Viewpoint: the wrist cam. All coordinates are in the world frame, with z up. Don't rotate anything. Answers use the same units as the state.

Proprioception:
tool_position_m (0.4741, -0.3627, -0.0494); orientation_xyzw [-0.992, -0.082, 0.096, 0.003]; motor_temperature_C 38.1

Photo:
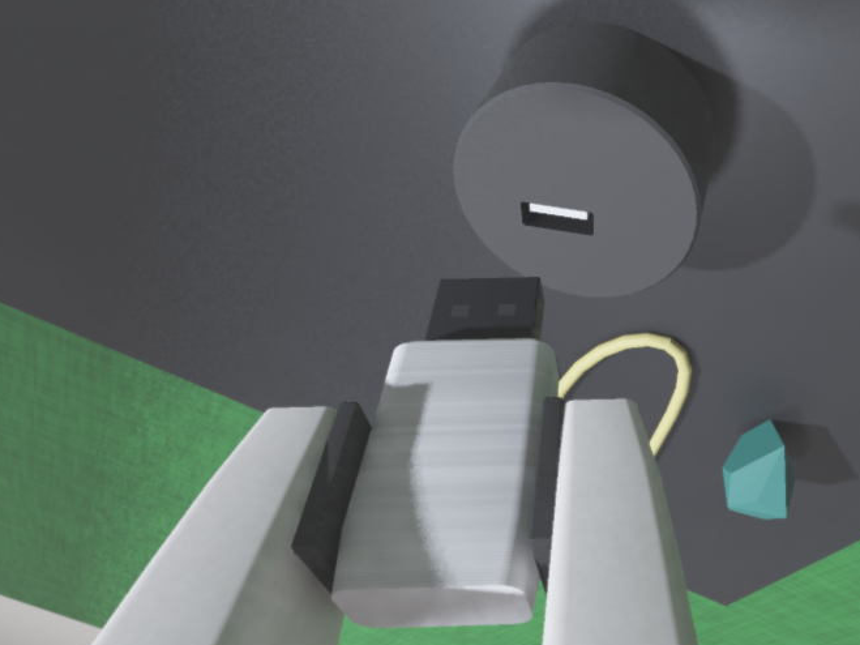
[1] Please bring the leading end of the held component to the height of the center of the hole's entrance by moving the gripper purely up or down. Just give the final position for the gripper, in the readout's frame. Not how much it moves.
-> (0.4741, -0.3627, -0.0819)
